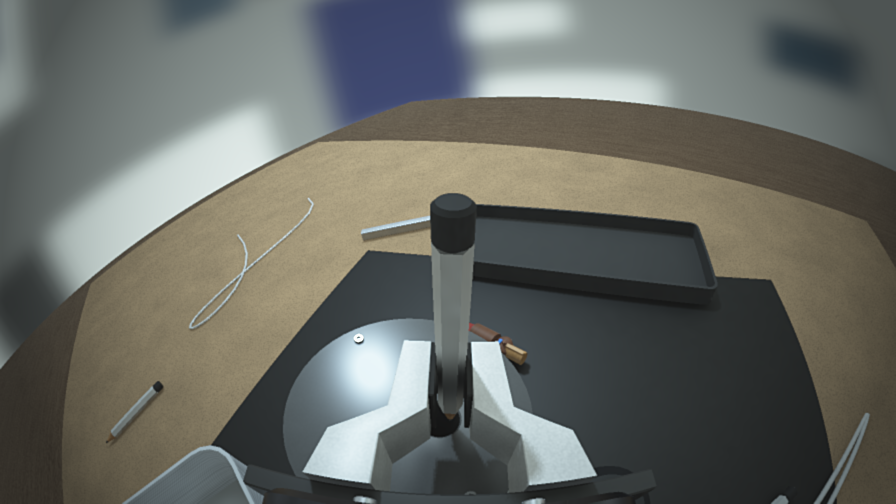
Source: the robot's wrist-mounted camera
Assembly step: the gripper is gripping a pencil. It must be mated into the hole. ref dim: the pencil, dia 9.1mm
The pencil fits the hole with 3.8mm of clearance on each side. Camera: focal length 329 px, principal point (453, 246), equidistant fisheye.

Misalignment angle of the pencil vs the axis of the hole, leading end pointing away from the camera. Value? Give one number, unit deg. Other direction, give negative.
+2
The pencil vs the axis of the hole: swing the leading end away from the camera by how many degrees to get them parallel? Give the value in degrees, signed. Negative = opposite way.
-2
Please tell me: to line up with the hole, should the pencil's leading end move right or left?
left
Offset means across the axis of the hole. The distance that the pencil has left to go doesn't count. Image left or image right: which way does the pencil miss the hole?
Image right
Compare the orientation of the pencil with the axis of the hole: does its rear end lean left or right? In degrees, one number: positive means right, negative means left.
0
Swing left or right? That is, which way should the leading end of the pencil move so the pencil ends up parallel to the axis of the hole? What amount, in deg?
0°
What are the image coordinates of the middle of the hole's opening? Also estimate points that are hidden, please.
(439, 418)
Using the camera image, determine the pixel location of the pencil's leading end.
(450, 419)
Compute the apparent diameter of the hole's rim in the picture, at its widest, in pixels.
41
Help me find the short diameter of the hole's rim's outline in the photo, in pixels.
35
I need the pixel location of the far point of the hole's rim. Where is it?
(439, 401)
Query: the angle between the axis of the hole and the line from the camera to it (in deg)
26
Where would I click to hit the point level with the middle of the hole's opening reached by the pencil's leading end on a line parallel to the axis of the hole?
(450, 420)
